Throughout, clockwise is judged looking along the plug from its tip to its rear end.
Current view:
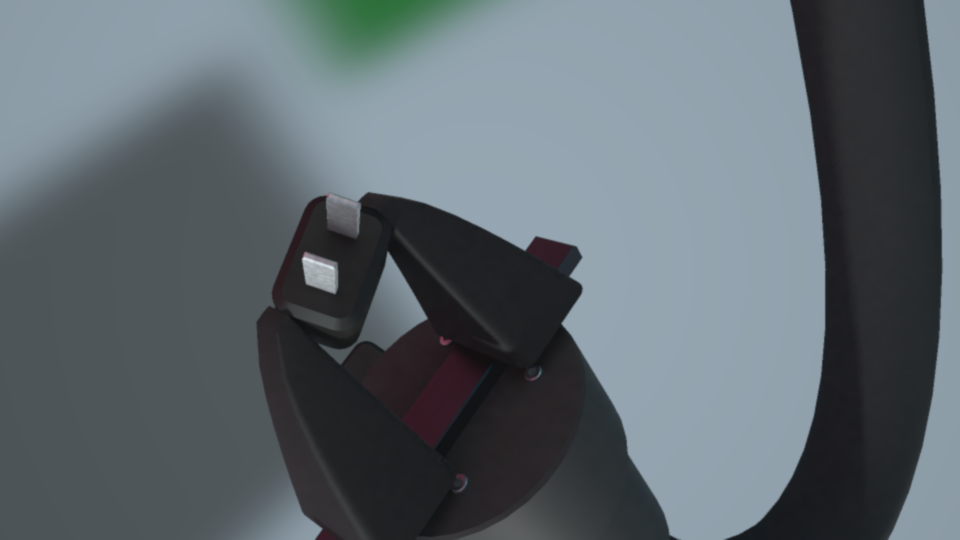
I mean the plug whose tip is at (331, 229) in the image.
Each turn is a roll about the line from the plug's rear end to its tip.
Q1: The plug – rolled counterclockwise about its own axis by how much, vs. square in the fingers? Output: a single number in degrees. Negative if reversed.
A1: +18

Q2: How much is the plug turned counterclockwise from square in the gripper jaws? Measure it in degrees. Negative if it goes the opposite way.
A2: +18
